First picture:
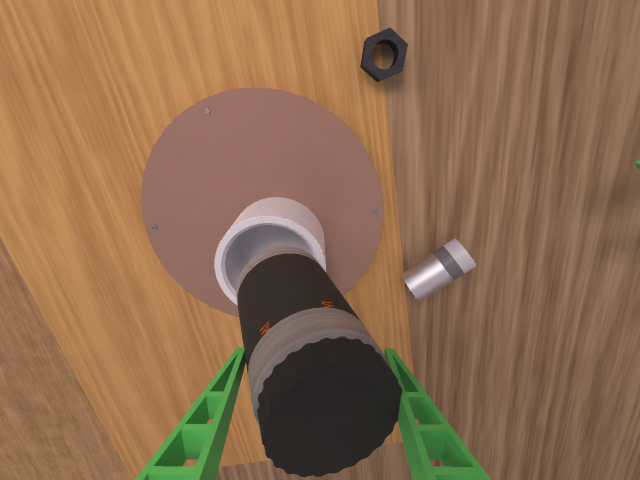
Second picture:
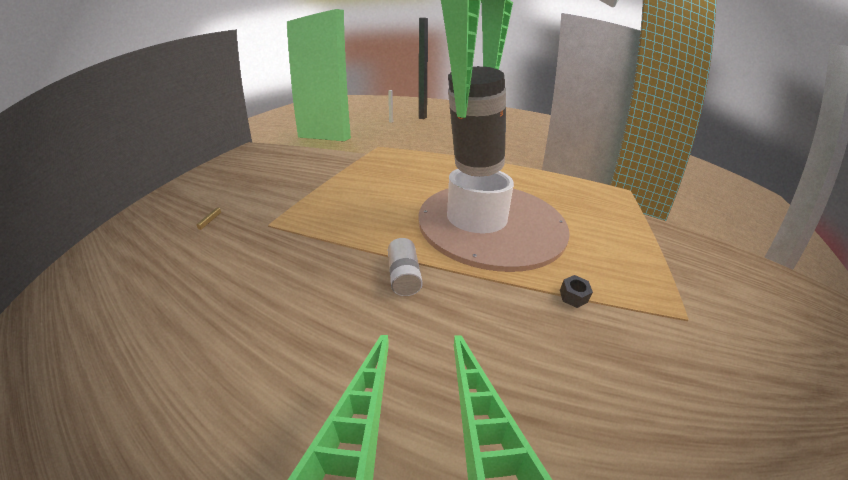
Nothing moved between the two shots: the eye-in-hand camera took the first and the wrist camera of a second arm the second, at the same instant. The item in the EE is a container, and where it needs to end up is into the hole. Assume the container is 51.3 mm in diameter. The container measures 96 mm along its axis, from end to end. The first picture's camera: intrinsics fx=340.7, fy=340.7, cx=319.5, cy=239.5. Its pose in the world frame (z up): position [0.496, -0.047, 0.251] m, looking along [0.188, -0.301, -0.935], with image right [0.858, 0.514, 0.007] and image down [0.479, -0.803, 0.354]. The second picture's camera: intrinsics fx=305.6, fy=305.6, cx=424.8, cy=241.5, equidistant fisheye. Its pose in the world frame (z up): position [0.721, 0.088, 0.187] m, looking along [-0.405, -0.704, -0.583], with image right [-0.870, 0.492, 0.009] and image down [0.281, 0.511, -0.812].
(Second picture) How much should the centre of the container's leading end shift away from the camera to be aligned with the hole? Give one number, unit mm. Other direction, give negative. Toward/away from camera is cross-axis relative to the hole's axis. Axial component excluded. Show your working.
The second picture: leading end at [479, 162], hole at [481, 178]
The first picture: leading end at [281, 286], hole at [270, 269]
Let g be the gap along the axis, d the offset away from the second picture's camera, and s the offset to the right in the second picture
s ≈ -3.4 mm
In the second picture it looks 16.0 mm out along the axis: 0.92 g + 0.39 d = 16.0
In the first picture it looks 8.7 mm across the axis (right is positive): -0.81 d - 0.59 s = 8.7
Solving: g = 20.9 mm, d = -8.3 mm
=> 8.3
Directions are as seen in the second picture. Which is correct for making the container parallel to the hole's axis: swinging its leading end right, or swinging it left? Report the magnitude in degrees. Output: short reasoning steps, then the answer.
Leading end at [479, 162]
50 mm back along its center line: [478, 119]
If it were straight, that would be at [483, 115]
The difference has a component of 4.8 px left
At about 1.05 px/mm, that's 4.8 / 1.05 = 4.6 mm
Its back end leans asin(4.6 / 50) = 5° that way, so its leading end points right
=> left, 5°
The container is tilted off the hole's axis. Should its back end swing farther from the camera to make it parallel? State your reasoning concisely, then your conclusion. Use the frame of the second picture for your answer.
If it were straight, the container would be seen about 70° from end-on
It's seen about 54° from end-on
Its back end leans 70 - 54 = 16° closer to the camera, so its leading end points farther from the camera
=> yes
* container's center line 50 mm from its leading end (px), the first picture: [302, 337]
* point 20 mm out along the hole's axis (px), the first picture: [265, 284]
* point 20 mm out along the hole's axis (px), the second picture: [483, 161]
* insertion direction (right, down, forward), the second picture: [-0.01, 0.81, 0.58]
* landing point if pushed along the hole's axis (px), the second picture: [478, 181]
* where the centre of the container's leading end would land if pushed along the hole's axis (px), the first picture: [284, 270]
